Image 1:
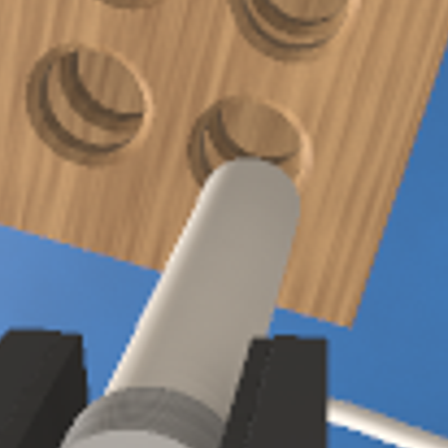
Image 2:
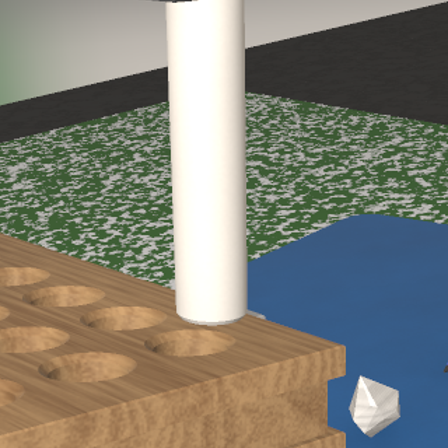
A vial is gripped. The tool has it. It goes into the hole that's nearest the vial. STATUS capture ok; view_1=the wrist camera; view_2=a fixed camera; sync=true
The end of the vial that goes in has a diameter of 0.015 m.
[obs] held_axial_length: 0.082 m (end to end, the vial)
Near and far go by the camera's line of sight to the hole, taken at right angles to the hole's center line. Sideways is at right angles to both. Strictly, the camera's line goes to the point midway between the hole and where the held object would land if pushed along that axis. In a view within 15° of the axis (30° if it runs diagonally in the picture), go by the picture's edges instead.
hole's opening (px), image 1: [250, 156]
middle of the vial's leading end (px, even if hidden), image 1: [252, 202]
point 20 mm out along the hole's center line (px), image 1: [234, 196]
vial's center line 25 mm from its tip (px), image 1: [227, 268]
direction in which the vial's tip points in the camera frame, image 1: [0.01, -0.47, 0.88]
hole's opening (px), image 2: [190, 342]
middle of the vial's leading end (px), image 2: [211, 315]
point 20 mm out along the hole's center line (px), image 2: [185, 250]
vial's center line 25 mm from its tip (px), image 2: [209, 197]
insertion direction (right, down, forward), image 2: [-0.02, 0.92, 0.40]
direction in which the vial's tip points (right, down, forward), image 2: [-0.04, 0.90, 0.43]
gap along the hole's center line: 6.7 mm
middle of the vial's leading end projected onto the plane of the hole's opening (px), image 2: [213, 345]
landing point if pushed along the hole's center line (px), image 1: [257, 189]
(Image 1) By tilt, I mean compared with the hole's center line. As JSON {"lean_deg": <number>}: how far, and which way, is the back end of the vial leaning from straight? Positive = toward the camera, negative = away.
{"lean_deg": -3}
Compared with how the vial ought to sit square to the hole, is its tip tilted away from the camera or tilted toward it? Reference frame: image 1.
Toward it
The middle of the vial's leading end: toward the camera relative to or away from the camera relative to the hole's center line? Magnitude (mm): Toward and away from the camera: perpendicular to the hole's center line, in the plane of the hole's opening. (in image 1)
4.7 mm away
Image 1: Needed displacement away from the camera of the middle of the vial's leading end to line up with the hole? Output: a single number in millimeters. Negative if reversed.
-4.7
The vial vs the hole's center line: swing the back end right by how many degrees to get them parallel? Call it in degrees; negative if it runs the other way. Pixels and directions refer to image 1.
0
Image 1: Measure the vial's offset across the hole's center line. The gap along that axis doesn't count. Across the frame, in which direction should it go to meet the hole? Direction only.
left
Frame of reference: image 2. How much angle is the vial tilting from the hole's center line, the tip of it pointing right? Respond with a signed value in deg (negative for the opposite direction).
-1
